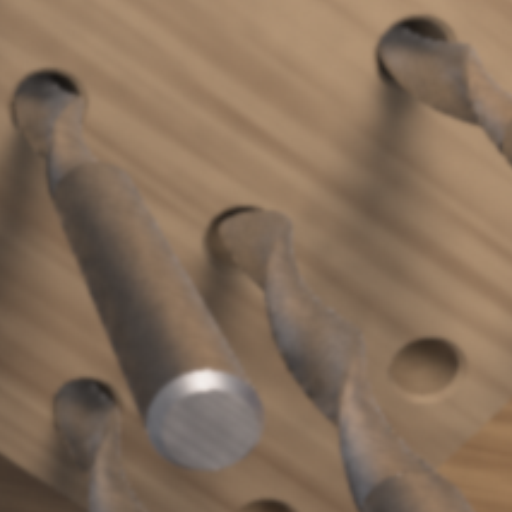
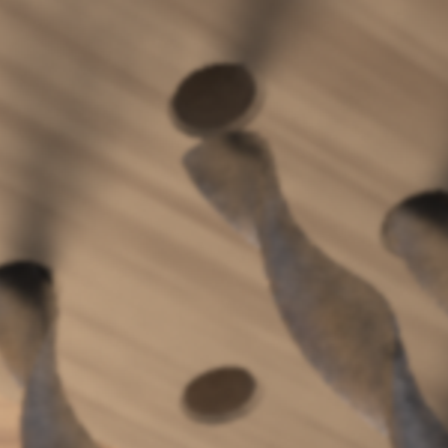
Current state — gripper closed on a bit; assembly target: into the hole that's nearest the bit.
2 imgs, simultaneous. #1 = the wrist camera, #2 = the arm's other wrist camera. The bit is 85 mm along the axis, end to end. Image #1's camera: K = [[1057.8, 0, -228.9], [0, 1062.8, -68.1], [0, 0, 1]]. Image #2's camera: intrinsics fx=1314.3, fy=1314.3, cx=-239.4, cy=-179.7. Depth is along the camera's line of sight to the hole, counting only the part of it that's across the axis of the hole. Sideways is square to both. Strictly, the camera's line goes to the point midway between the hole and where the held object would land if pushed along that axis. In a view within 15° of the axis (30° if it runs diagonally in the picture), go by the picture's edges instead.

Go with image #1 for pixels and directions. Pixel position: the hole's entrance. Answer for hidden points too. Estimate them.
(242, 240)
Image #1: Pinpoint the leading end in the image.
(253, 224)
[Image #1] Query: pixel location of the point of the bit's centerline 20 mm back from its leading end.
(306, 319)
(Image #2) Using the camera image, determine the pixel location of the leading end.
(221, 149)
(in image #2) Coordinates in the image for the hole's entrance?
(217, 100)
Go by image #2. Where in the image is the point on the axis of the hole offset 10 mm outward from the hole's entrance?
(252, 164)
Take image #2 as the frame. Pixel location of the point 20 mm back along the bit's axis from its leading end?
(313, 282)
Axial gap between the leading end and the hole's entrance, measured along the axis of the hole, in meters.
0.003 m
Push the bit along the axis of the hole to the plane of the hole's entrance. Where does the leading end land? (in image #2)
(211, 130)
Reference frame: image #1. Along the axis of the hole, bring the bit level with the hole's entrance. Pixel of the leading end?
(244, 213)
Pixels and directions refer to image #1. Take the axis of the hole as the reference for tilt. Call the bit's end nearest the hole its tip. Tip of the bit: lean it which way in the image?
Left
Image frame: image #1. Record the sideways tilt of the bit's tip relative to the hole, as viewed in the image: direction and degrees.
Right, 5°
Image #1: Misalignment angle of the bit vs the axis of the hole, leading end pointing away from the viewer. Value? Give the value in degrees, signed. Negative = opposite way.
-1
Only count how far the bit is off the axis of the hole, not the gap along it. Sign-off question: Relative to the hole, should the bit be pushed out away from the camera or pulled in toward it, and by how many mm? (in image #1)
Out away from the camera, 3 mm
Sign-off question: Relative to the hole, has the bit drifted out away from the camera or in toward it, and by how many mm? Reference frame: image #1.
In toward the camera, 3 mm
